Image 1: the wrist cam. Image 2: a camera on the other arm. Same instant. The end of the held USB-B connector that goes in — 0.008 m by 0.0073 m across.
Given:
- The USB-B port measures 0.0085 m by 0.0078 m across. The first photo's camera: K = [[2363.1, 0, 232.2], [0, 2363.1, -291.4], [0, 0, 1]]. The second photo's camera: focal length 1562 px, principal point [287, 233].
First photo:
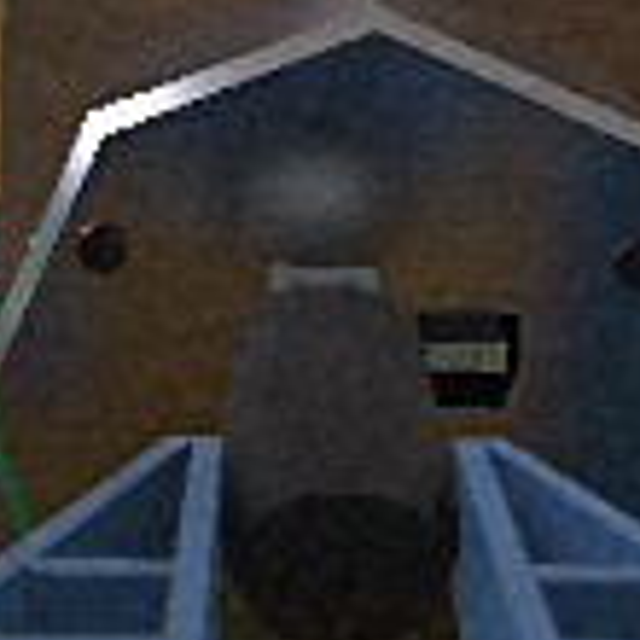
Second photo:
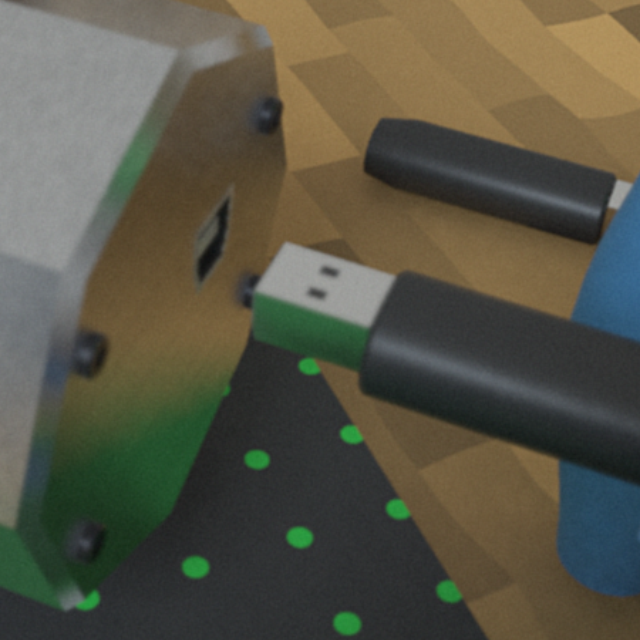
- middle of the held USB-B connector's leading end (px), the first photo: [322, 313]
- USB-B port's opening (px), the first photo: [466, 359]
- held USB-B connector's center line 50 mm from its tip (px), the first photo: [341, 553]
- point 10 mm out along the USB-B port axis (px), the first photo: [477, 396]
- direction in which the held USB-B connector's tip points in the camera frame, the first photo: [0.02, -0.01, 1.00]
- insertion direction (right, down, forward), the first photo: [0.02, -0.01, 1.00]
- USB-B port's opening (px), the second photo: [212, 242]
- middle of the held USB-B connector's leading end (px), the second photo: [265, 293]
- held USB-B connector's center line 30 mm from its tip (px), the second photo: [561, 388]
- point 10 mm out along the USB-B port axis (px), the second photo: [298, 269]
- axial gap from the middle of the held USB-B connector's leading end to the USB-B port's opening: 10.6 mm
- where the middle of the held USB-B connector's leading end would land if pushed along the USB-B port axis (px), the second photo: [167, 261]
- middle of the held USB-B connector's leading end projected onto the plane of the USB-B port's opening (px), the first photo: [319, 278]
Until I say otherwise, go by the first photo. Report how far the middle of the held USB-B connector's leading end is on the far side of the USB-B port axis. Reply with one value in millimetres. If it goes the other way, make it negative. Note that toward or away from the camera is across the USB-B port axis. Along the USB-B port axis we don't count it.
-8.6
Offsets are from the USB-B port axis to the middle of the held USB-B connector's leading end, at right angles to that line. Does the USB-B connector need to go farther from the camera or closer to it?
Farther from the camera, by 8.6 mm.
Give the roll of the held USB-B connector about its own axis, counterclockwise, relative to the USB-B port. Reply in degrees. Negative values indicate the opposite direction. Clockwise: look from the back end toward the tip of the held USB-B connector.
1.1
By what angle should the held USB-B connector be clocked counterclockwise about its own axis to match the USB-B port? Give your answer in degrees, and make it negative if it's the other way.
-1.1
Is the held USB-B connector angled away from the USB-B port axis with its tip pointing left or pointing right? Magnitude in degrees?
0.0 degrees
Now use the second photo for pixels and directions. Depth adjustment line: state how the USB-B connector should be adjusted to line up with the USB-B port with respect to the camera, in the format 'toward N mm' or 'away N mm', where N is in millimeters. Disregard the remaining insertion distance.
away 13.1 mm
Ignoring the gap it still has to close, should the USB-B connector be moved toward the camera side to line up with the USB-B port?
No
